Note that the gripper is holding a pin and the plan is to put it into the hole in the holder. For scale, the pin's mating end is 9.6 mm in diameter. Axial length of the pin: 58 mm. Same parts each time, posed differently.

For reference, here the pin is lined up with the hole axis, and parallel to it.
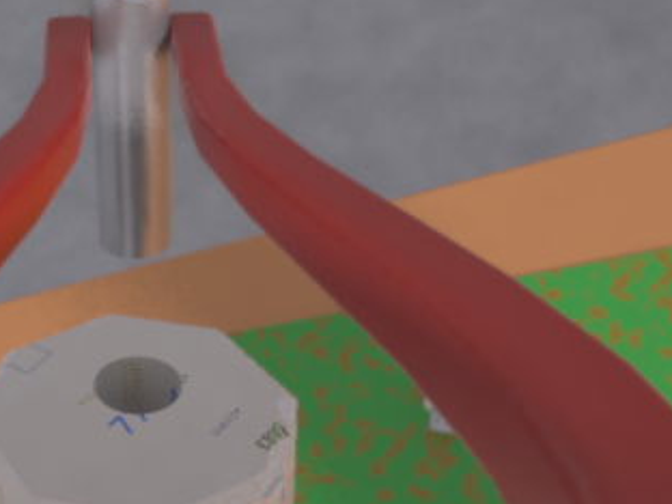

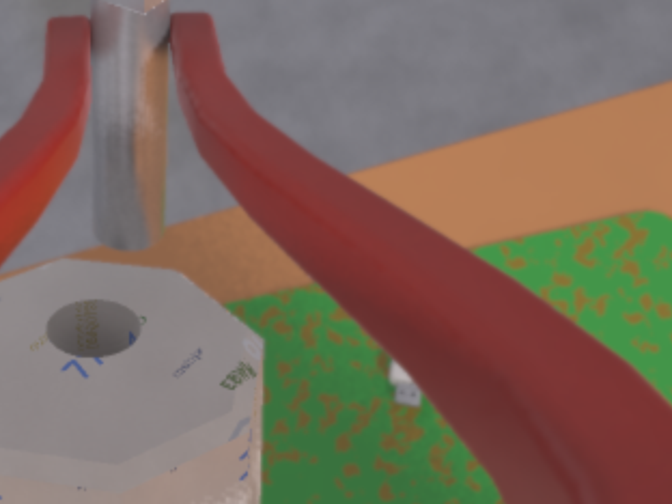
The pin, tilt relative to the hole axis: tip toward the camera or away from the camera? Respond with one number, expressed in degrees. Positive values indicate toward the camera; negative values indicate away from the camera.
-5
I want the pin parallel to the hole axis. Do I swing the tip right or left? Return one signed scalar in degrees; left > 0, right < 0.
-1
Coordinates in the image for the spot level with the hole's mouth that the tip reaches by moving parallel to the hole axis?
x=129, y=282

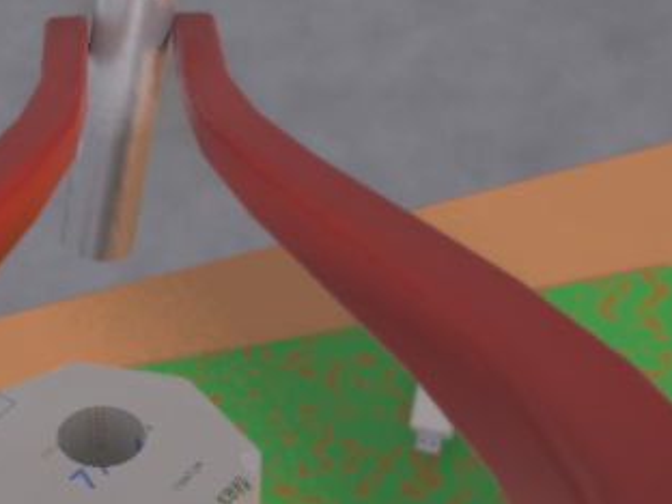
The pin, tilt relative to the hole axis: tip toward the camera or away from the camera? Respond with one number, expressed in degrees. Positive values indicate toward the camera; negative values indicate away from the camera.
3
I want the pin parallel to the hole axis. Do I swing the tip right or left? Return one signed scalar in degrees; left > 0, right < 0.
-10
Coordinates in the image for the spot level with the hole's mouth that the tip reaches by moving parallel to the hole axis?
x=102, y=427

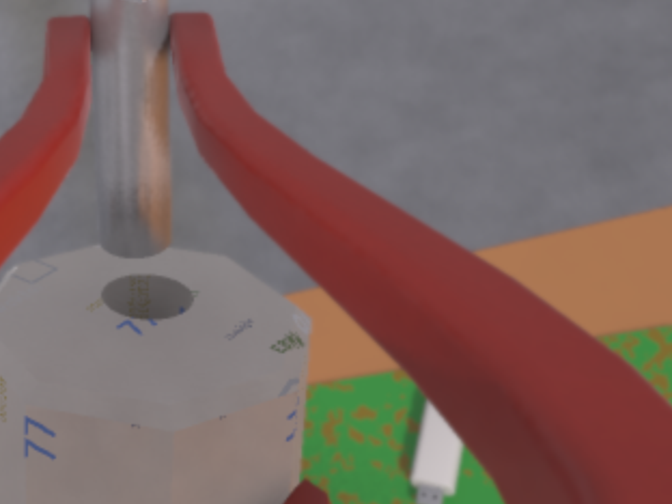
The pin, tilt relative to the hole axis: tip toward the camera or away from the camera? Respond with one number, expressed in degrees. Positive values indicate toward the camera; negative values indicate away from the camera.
-6
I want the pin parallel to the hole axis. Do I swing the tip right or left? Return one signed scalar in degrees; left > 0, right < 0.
3
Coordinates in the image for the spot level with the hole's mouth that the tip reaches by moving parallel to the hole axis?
x=132, y=296

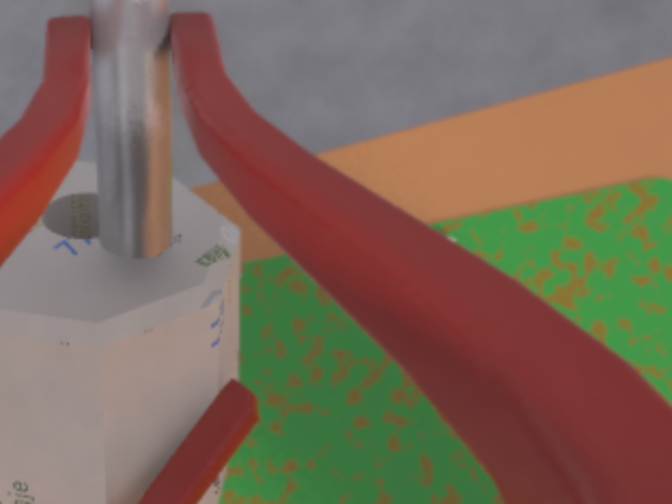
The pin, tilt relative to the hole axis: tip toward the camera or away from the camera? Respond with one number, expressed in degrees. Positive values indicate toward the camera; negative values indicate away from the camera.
0
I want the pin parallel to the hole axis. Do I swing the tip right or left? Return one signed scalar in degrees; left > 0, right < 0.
0
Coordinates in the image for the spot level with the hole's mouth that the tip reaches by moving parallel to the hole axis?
x=136, y=262

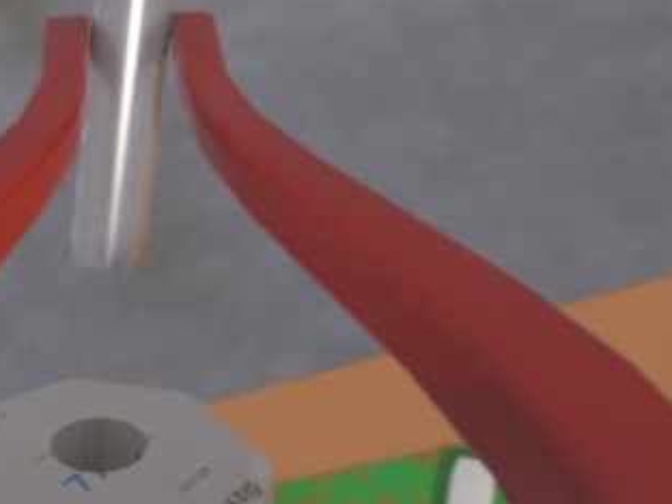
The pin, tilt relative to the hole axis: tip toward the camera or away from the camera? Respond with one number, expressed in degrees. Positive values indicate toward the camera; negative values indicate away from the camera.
9
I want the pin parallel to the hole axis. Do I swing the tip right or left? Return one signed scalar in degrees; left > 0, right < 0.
-8
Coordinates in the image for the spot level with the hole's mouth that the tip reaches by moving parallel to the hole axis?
x=111, y=432

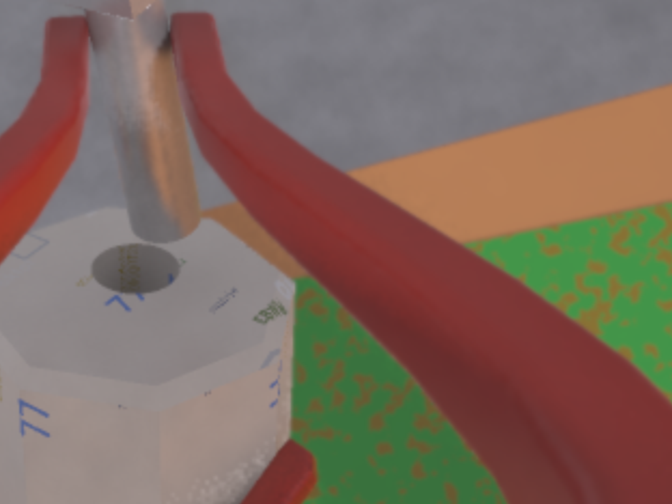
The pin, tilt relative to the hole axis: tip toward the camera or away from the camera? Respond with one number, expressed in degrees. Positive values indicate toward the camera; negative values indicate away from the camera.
-9
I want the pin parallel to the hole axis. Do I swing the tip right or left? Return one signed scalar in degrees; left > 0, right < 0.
8
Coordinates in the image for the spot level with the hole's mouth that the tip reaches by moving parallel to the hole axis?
x=166, y=274

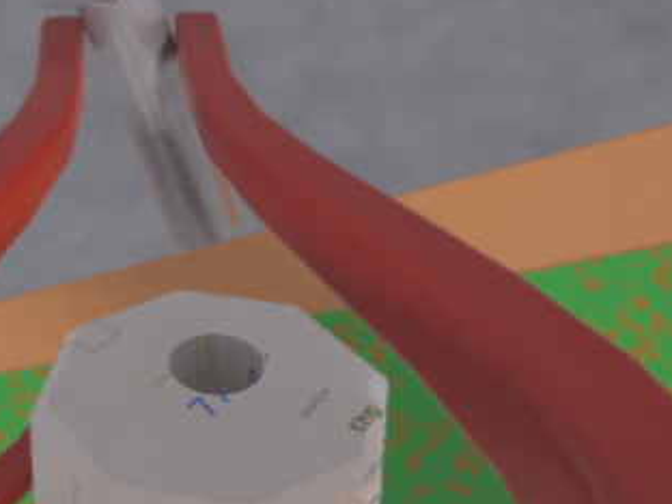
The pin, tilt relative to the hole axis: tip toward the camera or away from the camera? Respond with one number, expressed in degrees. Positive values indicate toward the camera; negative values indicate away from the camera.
-2
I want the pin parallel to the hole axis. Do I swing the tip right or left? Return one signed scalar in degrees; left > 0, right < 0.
18
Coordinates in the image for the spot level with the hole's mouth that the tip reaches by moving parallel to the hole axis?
x=204, y=320
